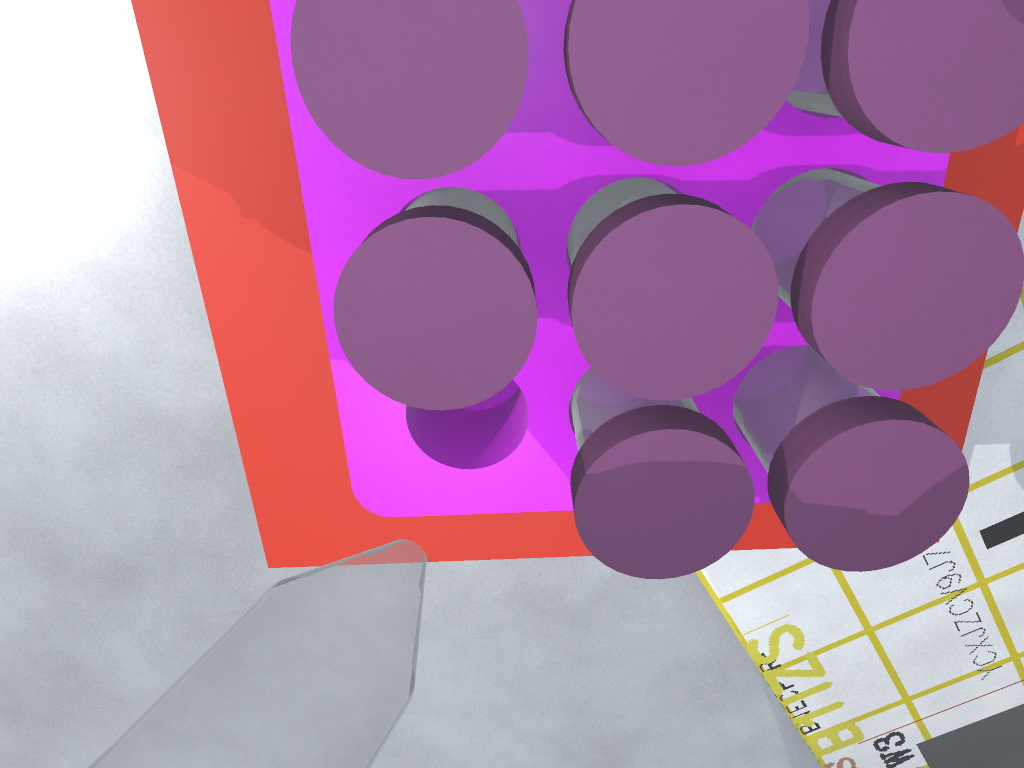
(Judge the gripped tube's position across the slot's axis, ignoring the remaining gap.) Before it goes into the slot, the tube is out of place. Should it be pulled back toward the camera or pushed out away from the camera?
Pulled back

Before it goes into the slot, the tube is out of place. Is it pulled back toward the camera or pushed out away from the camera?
Pushed out

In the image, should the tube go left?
No

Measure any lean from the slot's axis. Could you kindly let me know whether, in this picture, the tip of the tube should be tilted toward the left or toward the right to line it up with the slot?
The tip should be tilted toward the left.

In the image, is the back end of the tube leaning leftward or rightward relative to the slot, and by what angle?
Leftward, 20°

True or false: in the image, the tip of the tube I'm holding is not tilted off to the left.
True
